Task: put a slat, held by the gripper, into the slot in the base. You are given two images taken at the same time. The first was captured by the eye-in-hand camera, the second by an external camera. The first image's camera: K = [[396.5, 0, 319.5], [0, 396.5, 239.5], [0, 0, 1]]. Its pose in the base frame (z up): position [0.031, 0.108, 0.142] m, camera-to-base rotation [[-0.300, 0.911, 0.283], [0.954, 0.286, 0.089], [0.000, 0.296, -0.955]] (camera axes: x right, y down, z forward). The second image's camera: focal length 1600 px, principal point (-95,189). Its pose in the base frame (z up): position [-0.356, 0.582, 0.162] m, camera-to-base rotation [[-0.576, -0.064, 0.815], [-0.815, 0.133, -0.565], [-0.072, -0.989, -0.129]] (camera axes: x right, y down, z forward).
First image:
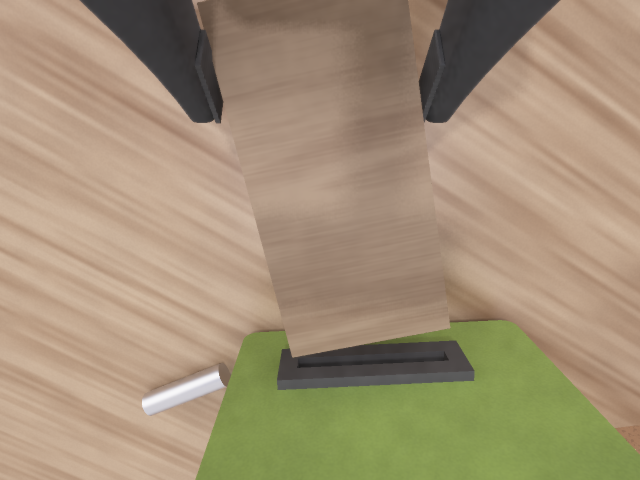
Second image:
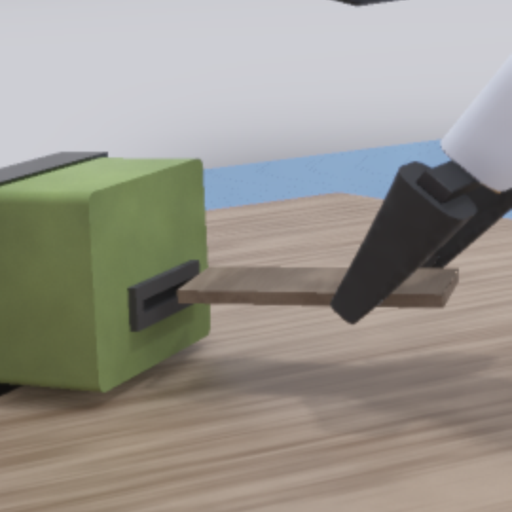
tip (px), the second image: (194,284)
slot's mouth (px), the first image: (371,359)
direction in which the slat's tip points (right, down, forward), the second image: [-0.90, 0.01, 0.43]
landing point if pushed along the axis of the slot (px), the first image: (370,367)

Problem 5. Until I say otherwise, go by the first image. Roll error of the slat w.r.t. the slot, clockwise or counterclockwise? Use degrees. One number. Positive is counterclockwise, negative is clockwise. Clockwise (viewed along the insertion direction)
0
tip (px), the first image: (369,339)

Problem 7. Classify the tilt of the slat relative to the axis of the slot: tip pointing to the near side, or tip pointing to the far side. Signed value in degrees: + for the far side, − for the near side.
1
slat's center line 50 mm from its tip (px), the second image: (323,286)

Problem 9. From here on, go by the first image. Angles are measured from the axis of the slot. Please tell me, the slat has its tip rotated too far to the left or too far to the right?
Too far to the right.

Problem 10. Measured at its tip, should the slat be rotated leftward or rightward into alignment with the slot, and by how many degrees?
Leftward, 9°
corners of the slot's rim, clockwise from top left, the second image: (143,300), (194,276), (194,289), (143,314)
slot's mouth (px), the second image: (169,294)
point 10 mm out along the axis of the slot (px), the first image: (371,331)
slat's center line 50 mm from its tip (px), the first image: (337,176)
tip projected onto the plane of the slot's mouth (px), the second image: (170,282)

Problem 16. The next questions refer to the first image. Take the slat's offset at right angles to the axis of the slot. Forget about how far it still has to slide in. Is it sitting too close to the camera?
Yes

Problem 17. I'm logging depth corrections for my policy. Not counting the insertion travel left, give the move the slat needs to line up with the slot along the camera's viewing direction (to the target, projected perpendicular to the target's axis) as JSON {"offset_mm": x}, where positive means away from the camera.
{"offset_mm": 5}
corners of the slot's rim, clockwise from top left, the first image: (297,358), (444,350), (449,360), (297,367)

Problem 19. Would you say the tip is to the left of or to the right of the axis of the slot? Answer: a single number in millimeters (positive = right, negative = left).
-1
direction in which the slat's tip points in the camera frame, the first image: [0.21, 0.93, 0.29]
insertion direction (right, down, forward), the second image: [-0.83, -0.01, 0.56]
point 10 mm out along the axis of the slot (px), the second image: (193,295)

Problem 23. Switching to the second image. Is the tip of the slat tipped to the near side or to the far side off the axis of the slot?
near side

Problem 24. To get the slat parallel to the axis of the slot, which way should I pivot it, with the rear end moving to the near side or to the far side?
near side
